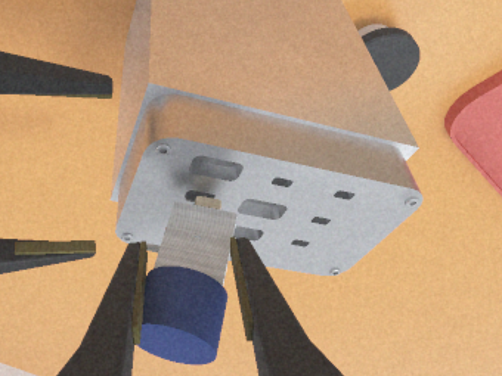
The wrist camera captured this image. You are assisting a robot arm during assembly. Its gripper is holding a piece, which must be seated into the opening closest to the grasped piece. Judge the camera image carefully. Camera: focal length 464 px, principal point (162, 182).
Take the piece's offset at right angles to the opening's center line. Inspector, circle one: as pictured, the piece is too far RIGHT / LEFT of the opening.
Right

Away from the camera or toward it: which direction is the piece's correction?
Away from the camera.

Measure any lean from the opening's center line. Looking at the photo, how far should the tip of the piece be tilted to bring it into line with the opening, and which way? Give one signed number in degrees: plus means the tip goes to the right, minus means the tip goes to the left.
-15.1°

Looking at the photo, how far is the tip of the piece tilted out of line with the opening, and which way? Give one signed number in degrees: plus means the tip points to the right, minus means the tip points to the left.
15.1°

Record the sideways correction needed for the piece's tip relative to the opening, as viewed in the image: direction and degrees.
Left, 15.1°

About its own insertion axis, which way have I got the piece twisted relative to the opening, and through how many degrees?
Counterclockwise, through 17.8 degrees.
